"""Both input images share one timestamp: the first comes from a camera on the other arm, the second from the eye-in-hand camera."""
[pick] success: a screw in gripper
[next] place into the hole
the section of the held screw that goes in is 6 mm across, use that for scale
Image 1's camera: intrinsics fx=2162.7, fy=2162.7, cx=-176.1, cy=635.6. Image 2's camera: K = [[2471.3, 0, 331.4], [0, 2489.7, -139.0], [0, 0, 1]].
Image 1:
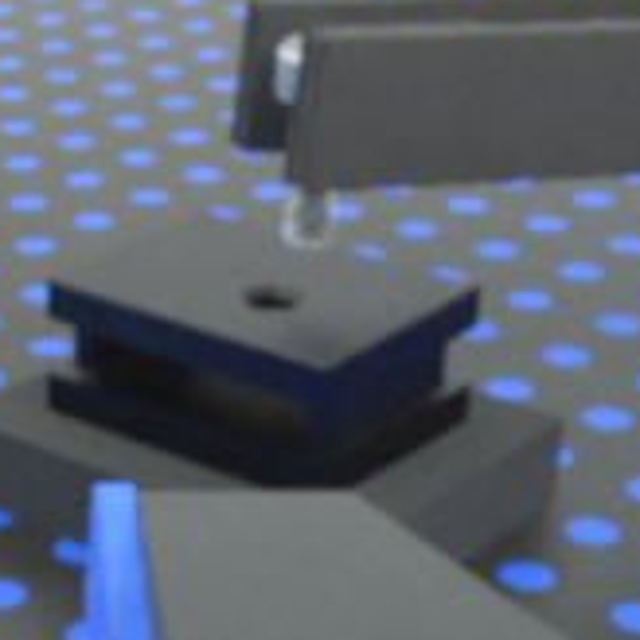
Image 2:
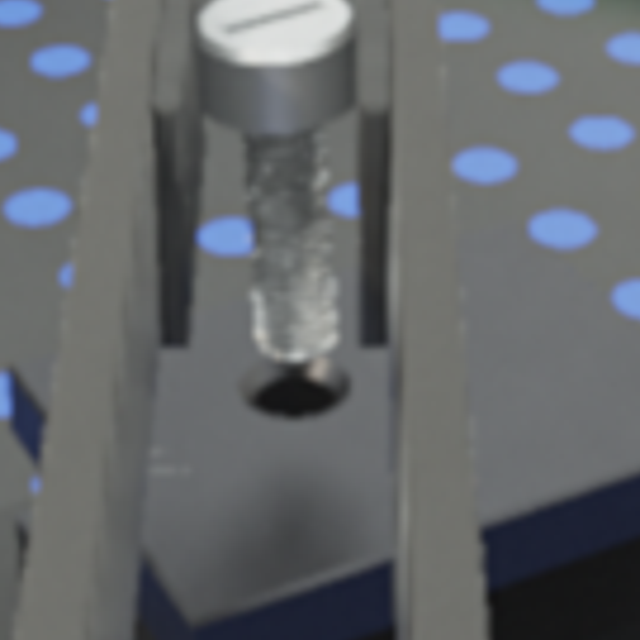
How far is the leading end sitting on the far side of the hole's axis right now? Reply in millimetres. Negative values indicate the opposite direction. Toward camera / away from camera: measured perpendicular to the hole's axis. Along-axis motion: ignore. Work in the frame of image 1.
+2.5
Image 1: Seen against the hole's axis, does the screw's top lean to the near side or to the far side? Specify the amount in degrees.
near side, 2°
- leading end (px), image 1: x=308, y=239
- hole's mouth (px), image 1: x=272, y=298
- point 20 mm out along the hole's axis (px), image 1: x=280, y=150
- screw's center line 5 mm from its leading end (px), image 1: x=311, y=203
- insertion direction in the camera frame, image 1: [0.06, 0.86, 0.51]
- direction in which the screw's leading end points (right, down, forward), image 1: [0.04, 0.83, 0.55]
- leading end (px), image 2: x=297, y=338
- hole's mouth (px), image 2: x=295, y=386
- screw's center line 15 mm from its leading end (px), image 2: x=284, y=155
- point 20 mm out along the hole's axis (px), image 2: x=291, y=150
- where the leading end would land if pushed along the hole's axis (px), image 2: x=299, y=423
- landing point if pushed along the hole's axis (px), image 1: x=304, y=291
